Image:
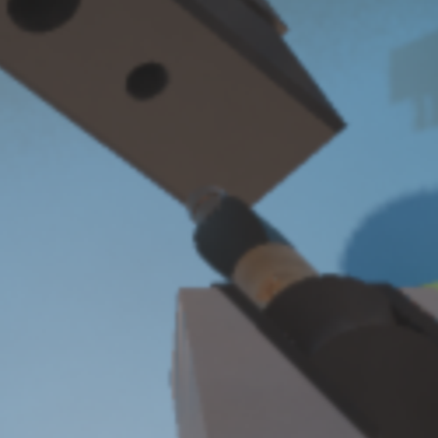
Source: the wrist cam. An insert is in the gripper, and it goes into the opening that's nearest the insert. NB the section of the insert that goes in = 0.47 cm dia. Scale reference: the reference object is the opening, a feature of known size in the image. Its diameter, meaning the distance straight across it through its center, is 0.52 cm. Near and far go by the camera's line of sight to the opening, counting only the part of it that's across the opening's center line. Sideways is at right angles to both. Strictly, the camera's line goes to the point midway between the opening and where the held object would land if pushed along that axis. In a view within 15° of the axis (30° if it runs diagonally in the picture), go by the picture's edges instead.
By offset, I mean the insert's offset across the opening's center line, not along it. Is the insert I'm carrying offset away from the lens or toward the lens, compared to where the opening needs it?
It's offset away from the lens.
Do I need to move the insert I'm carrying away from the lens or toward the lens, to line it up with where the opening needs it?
I need to move it toward the lens.
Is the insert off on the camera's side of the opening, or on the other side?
the other side
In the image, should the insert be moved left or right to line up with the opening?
Right
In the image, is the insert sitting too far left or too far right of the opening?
Left
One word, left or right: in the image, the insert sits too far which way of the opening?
left
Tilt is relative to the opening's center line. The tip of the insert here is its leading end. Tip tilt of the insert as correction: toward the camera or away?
As correction, the tip should be tilted 25.8° toward the camera.
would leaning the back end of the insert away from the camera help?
yes
